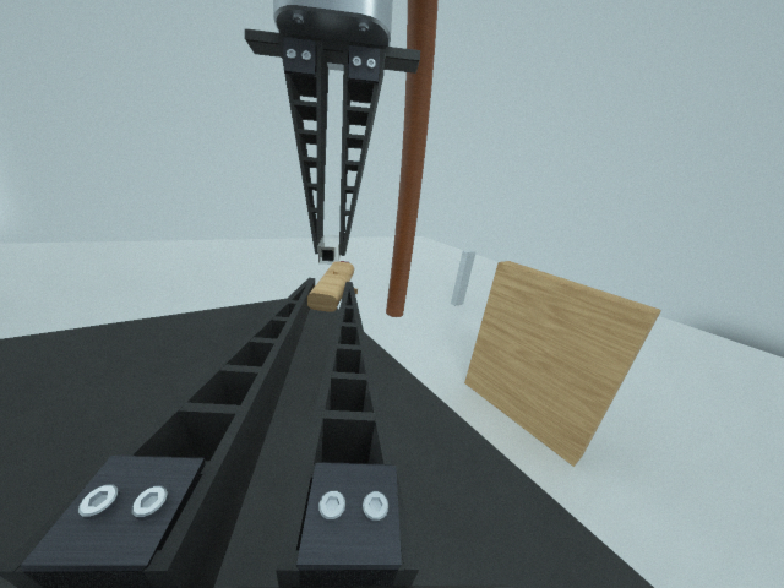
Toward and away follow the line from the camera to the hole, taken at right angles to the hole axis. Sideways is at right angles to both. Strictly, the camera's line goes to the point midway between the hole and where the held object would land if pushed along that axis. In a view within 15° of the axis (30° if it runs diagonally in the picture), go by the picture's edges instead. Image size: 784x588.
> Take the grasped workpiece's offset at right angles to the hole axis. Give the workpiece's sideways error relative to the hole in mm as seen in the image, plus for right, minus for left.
+12.1 mm

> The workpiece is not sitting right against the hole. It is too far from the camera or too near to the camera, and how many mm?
Too far from the camera, by 2.4 mm.

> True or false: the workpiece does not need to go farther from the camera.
True

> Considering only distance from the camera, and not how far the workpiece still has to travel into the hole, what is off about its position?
It is too far from the camera

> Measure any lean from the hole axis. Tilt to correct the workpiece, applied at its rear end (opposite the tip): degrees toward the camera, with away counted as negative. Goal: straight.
-2°

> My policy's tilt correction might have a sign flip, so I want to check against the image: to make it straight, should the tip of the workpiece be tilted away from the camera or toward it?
The tip should be tilted toward the camera.

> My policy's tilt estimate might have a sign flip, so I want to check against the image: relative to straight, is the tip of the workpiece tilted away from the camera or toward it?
The tip is tilted away from the camera.

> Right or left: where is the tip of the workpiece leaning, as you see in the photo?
right

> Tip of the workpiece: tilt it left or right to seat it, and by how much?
Left by 6°
